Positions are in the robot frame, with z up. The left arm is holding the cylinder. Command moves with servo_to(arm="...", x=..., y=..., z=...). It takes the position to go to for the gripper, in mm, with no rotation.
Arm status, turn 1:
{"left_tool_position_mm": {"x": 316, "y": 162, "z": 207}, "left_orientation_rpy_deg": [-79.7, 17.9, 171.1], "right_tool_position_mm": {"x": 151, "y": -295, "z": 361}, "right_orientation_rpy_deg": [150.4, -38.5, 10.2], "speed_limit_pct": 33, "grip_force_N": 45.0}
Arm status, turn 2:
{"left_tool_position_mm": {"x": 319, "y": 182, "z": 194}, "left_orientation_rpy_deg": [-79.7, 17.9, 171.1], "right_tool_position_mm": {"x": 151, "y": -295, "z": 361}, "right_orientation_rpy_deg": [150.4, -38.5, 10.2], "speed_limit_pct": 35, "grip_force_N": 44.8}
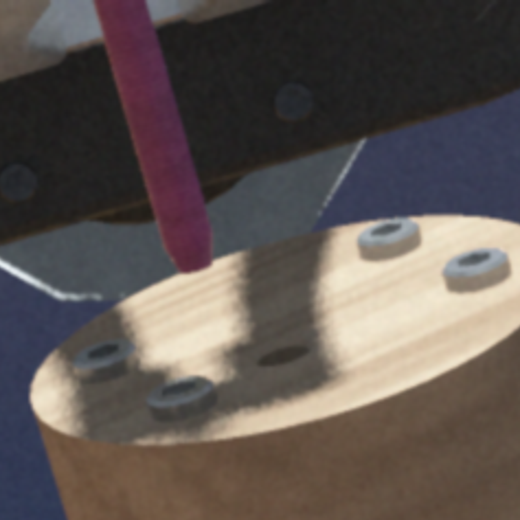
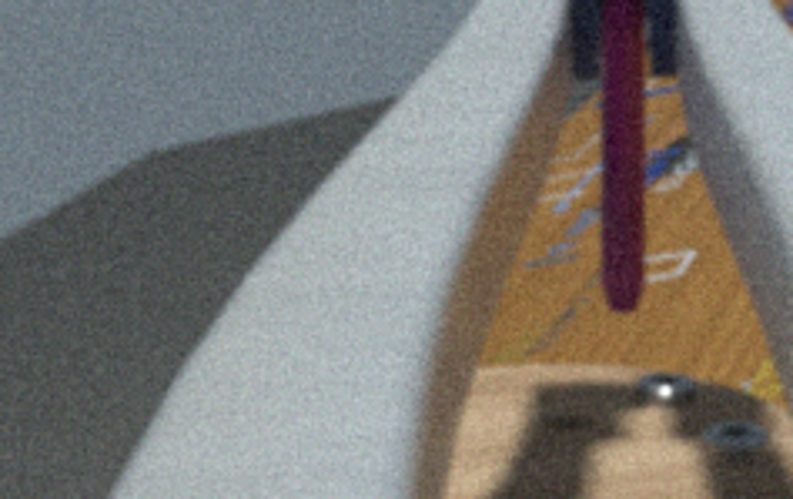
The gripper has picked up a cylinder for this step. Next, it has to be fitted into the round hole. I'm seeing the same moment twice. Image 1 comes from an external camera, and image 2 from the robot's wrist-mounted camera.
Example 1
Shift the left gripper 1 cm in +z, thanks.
servo_to(arm="left", x=319, y=182, z=204)
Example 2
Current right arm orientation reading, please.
[150.4, -38.5, 10.2]
